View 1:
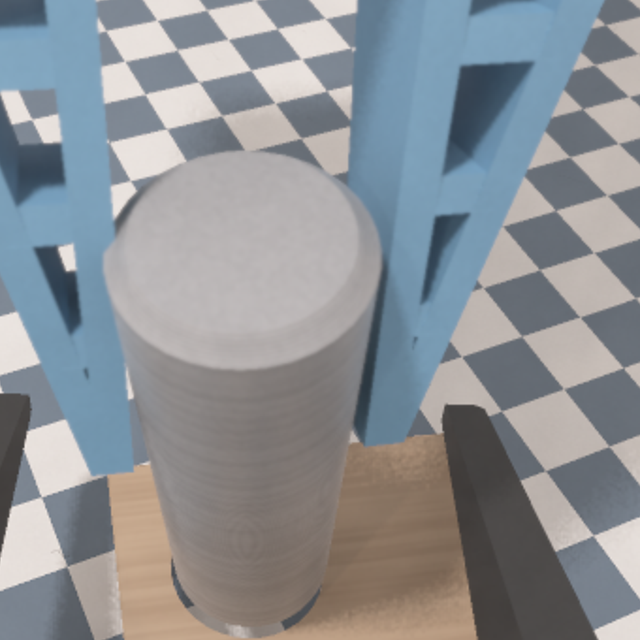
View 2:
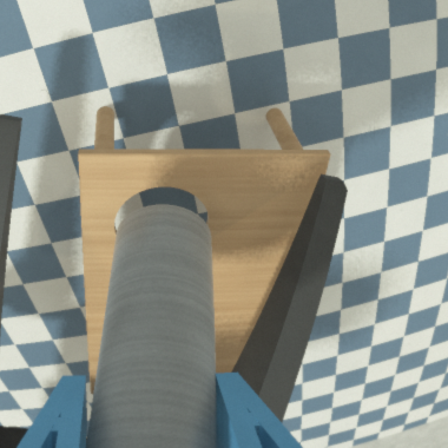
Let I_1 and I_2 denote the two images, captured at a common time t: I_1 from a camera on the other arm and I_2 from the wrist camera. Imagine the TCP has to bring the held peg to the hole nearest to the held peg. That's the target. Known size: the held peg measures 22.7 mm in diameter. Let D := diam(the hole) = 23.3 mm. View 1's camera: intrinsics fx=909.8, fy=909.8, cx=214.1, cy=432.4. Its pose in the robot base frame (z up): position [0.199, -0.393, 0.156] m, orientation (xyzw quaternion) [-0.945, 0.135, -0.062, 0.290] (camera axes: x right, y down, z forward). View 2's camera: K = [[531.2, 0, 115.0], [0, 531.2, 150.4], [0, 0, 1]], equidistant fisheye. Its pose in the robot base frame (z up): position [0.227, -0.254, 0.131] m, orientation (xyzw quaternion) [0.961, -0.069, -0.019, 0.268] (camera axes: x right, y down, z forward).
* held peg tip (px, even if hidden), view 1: (250, 556)
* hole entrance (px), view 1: (247, 565)
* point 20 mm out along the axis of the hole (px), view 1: (257, 499)
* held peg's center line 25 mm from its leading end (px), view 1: (248, 485)
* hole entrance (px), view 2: (161, 225)
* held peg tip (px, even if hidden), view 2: (163, 233)
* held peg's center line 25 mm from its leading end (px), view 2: (159, 318)
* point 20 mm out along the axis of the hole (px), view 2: (168, 283)
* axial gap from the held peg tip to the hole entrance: 3.1 mm
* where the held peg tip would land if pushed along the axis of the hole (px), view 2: (162, 225)
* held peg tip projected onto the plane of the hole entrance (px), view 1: (248, 565)
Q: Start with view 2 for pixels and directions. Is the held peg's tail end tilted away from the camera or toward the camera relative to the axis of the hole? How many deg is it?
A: 4 degrees away
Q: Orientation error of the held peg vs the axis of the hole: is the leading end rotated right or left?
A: right
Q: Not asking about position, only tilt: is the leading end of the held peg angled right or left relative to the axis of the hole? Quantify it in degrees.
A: 6 degrees right
